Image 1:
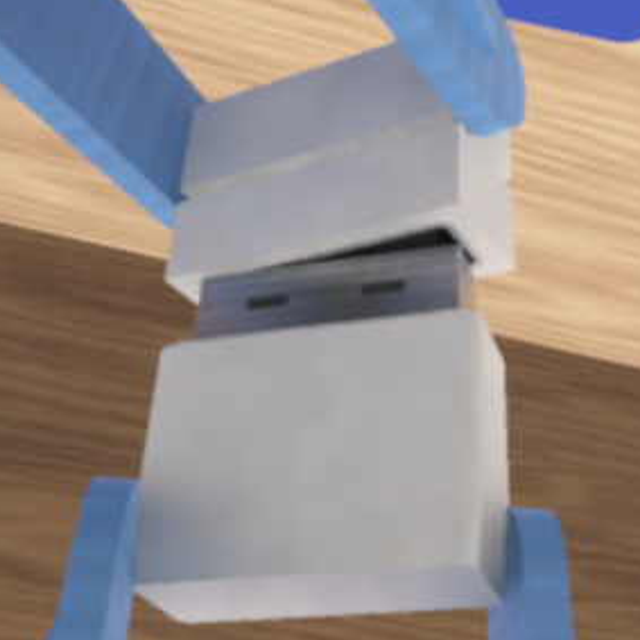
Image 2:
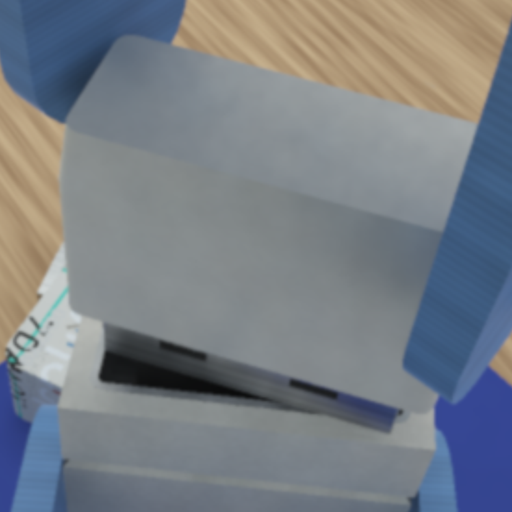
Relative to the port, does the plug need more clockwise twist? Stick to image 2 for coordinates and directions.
No.
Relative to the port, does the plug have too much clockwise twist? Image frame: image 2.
Yes.
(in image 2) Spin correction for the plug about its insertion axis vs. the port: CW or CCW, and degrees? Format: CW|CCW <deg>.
CCW 11
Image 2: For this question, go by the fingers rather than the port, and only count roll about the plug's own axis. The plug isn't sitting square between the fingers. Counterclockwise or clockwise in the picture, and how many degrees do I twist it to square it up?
Clockwise, 23°
